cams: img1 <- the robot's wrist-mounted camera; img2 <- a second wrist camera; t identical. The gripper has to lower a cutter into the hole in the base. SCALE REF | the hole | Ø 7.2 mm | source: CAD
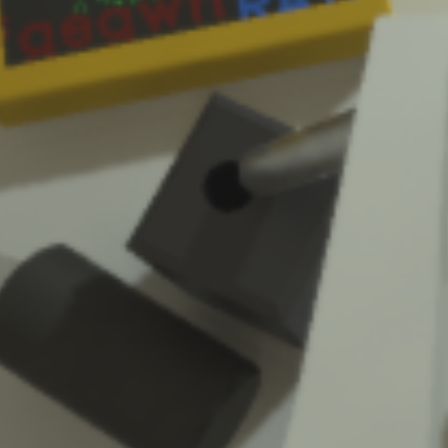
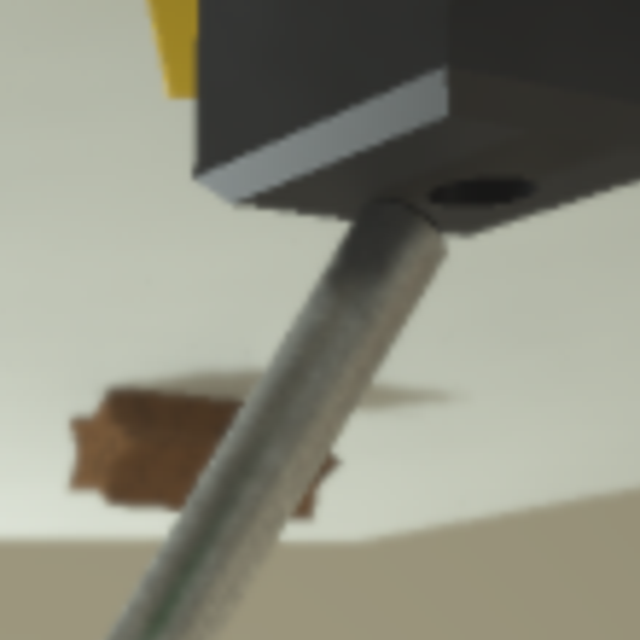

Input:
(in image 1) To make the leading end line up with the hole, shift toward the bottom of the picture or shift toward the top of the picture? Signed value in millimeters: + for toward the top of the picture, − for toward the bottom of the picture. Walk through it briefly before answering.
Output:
Leading end at (260, 172), hole at (229, 186)
Gap along the axis ≈ 1.5 mm
Pushed straight in, it lands at (262, 175)
Its miss has a component of 11.2 px toward the top of the picture
Scale that way ≈ 7.14 px/mm
Offset = 11.2 / 7.14 = 1.6 mm
Answer: -1.6
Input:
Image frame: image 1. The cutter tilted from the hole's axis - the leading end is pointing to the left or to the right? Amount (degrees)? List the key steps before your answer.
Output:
Leading end at (260, 172)
20 mm back along its center line: (319, 151)
If it were straight, that would be at (230, 129)
The difference has a component of 85.4 px to the right
At about 8.23 px/mm, that's 85.4 / 8.23 = 10.4 mm
Its rear end leans asin(10.4 / 20) = 31° that way, so its leading end points to the left
Answer: Left, 31°
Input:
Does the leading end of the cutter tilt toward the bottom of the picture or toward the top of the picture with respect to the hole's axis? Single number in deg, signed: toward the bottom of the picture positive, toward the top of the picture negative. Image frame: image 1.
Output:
-5
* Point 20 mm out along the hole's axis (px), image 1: (196, 145)
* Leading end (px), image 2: (408, 224)
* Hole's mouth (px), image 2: (482, 192)
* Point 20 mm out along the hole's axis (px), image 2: (464, 509)
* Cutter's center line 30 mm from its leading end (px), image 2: (175, 616)
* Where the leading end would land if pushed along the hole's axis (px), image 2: (409, 199)
